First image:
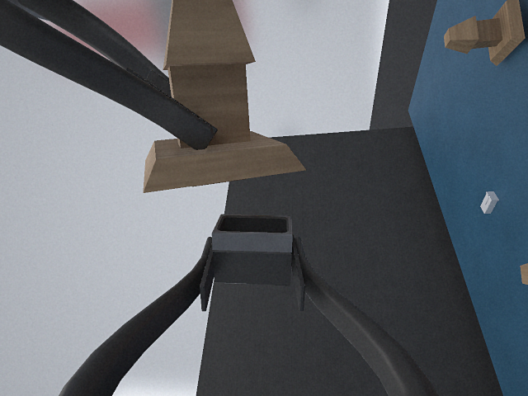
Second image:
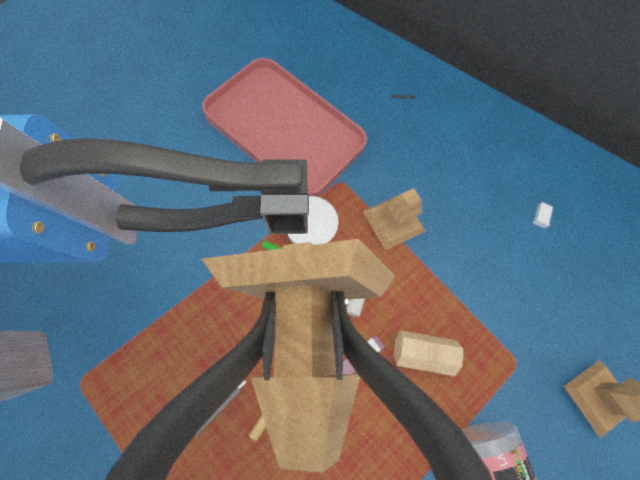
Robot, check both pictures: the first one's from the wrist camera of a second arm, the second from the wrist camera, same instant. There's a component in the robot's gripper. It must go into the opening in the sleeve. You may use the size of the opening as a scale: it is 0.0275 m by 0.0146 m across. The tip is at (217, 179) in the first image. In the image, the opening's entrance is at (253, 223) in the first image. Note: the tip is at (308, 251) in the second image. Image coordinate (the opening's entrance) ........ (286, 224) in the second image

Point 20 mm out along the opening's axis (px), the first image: (253, 177)
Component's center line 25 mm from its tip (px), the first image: (211, 120)
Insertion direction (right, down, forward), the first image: [0.00, 0.94, 0.34]
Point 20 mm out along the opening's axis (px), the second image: (285, 269)
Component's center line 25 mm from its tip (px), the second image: (308, 316)
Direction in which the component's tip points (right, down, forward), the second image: [-0.01, -0.95, 0.30]
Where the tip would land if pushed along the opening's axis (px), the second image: (308, 212)
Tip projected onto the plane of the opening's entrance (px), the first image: (219, 213)

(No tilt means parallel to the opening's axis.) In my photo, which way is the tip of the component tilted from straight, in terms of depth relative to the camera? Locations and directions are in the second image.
Away from the camera

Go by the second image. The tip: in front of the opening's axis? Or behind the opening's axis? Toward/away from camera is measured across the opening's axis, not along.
In front

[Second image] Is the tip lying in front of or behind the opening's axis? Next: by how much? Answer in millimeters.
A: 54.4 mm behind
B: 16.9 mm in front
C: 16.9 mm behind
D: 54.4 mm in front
B

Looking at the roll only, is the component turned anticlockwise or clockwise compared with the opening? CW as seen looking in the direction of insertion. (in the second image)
Anticlockwise

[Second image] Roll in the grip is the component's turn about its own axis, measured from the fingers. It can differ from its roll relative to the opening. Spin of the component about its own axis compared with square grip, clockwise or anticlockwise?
Anticlockwise

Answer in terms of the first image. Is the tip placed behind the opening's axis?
Yes
